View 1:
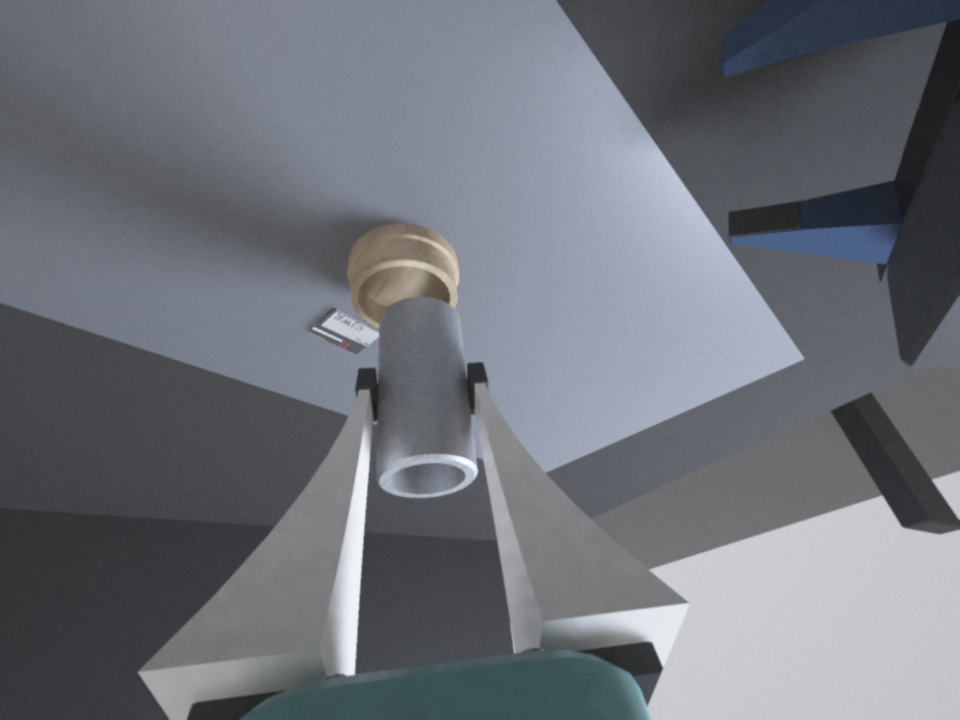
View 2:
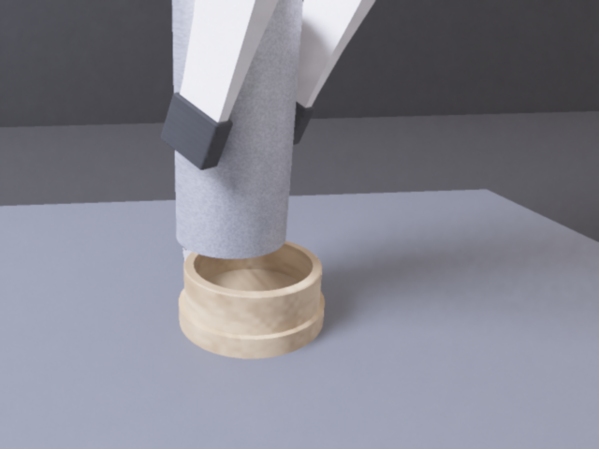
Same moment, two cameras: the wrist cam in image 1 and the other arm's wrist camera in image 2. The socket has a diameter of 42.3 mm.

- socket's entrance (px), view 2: x=253, y=262
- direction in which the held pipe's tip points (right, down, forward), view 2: [-0.08, 0.93, 0.37]
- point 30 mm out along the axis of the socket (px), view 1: x=406, y=351

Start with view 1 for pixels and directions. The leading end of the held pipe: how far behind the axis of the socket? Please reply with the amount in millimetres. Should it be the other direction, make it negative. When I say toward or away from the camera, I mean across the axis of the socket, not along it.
4.8

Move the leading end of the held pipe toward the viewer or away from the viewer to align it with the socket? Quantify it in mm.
toward, 4.8 mm
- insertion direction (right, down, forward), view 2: [-0.06, 0.93, 0.36]

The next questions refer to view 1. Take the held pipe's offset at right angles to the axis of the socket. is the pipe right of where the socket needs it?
yes
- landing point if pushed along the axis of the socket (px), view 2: x=231, y=264
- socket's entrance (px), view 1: x=404, y=300
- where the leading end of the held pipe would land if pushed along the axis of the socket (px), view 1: x=419, y=306
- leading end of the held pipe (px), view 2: x=232, y=234

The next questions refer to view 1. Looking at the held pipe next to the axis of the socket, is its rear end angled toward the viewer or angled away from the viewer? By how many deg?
toward, 1°
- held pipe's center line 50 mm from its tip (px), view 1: x=424, y=419
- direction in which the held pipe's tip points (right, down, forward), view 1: [-0.12, -0.80, 0.59]
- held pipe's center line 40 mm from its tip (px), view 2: x=235, y=117
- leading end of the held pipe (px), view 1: x=420, y=325
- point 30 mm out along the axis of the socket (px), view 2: x=256, y=181

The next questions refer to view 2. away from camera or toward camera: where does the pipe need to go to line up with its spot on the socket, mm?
away from camera, 2.2 mm

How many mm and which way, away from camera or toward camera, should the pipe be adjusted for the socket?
2.2 mm away from the camera.

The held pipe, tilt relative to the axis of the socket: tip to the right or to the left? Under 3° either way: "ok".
ok
